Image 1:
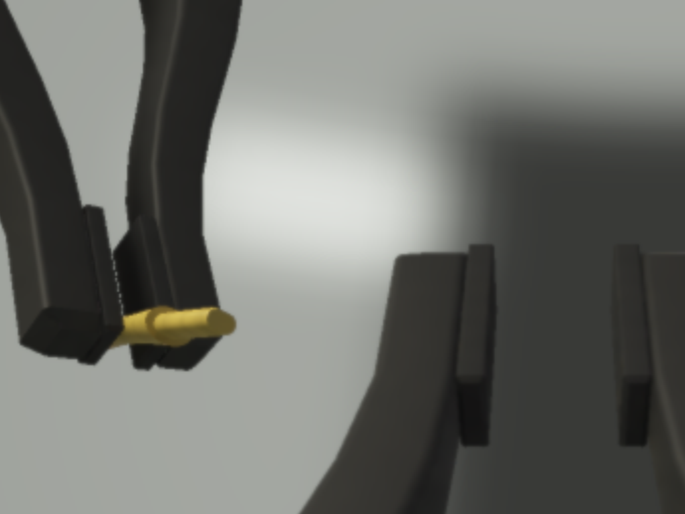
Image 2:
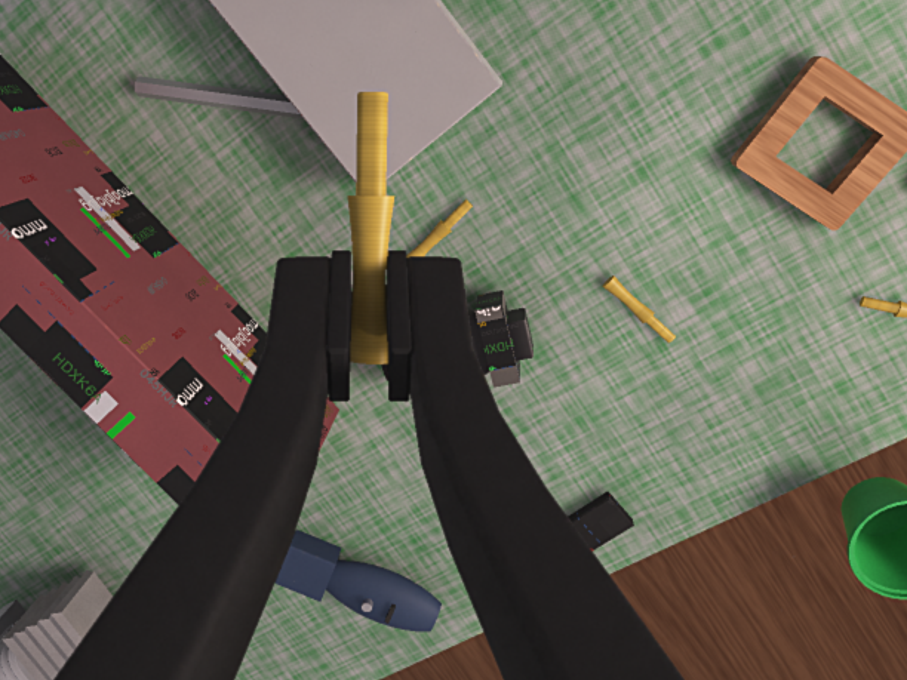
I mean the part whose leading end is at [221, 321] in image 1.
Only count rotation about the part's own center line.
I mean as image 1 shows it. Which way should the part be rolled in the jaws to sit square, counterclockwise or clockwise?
Counterclockwise
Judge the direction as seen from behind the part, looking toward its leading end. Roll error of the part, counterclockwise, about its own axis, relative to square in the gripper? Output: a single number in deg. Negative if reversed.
+18
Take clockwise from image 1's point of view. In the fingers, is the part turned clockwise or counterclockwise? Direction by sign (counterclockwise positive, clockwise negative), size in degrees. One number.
-18
